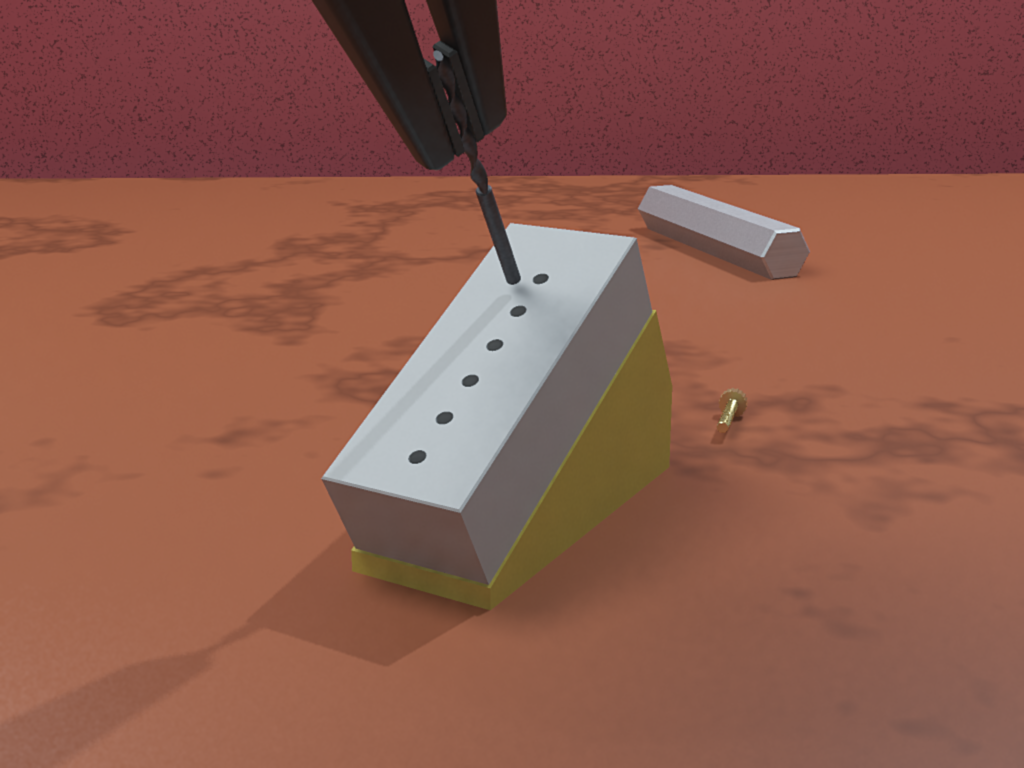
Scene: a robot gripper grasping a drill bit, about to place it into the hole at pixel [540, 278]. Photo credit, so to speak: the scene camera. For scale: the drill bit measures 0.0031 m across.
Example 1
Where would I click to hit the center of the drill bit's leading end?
(513, 280)
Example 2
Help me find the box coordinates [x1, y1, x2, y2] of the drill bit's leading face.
[506, 274, 521, 285]
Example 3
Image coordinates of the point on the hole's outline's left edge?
(532, 281)
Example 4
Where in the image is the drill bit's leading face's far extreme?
(512, 274)
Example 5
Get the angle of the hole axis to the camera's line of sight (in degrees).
53
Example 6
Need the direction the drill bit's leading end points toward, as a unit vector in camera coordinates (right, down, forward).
[0.23, 0.61, 0.76]
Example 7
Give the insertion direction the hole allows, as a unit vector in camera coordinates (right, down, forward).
[0.23, 0.72, 0.66]
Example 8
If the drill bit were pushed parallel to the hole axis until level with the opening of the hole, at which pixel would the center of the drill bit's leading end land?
(516, 287)
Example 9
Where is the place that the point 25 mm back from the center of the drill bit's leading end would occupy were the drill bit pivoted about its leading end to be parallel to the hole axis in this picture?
(483, 179)
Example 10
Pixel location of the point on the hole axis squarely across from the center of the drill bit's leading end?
(538, 271)
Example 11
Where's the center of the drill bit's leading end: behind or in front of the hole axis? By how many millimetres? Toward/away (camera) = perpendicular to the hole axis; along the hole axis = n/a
0 mm
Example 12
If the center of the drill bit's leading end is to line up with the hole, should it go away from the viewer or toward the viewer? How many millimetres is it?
0 mm
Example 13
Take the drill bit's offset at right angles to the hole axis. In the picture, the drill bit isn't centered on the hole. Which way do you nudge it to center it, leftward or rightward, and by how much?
Rightward, 5 mm
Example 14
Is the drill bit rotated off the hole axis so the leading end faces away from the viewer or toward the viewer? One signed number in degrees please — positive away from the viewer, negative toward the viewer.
9
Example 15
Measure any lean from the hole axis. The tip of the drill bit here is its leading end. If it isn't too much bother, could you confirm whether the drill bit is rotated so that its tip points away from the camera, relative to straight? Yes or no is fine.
Yes
